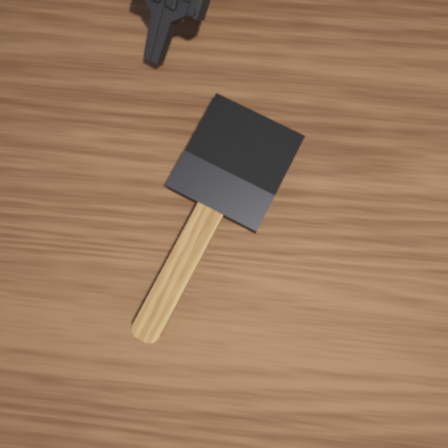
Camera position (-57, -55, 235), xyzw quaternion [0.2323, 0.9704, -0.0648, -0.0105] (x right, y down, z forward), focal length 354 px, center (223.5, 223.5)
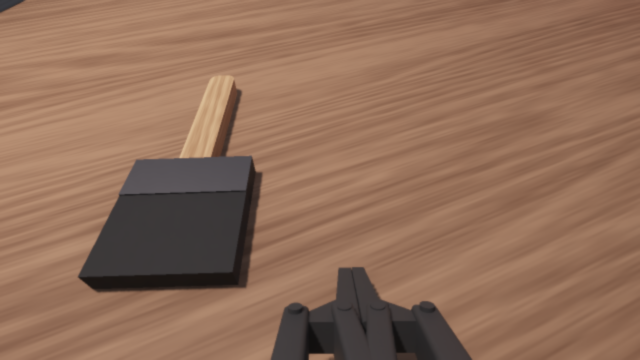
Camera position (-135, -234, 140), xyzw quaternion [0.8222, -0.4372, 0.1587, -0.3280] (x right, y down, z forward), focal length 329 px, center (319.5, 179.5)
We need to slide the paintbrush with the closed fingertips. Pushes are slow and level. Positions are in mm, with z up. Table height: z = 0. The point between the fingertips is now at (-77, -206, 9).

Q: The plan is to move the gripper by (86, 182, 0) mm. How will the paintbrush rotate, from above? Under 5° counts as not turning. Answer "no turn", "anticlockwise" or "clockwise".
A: anticlockwise
